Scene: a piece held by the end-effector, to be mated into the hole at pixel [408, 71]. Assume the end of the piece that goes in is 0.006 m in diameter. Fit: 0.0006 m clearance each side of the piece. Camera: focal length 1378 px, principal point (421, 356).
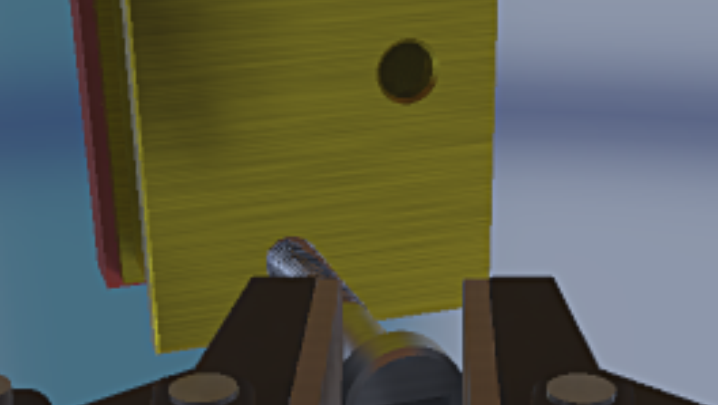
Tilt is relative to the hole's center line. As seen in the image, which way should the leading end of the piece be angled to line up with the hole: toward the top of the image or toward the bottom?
top
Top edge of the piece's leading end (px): (289, 235)

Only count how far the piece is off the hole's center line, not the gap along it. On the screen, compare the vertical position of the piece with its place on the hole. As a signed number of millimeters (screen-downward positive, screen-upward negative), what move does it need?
-13.9 mm

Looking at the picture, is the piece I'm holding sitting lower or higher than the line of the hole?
lower
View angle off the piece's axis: 24.4°
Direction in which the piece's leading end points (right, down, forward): [-0.34, -0.39, 0.86]
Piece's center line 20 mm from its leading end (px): (342, 326)
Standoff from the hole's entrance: 22.2 mm
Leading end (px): (290, 260)
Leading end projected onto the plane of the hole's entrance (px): (242, 197)

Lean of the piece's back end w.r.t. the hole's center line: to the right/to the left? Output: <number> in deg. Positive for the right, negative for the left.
-0.8
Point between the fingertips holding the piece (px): (403, 395)
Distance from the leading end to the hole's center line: 26.2 mm
